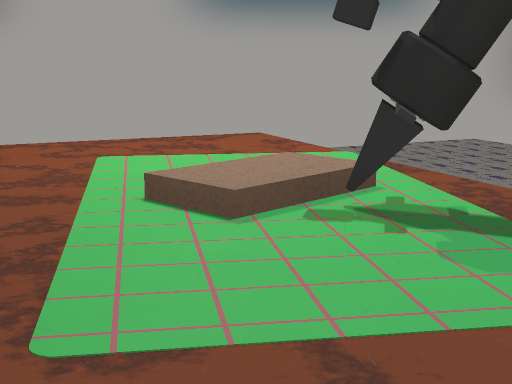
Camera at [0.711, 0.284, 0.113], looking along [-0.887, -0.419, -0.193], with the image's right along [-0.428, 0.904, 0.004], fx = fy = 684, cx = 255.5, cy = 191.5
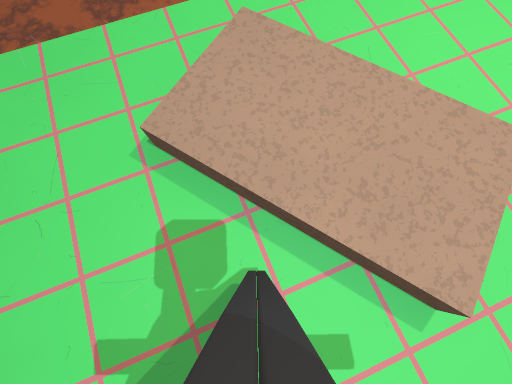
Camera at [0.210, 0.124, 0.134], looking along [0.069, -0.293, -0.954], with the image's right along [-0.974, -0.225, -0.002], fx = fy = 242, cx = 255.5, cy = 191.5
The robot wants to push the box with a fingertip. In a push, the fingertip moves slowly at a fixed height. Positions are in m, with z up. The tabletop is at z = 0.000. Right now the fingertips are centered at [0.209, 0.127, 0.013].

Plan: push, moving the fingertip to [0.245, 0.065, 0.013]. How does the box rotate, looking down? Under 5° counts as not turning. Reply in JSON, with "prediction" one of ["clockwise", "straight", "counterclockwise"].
{"prediction": "clockwise"}
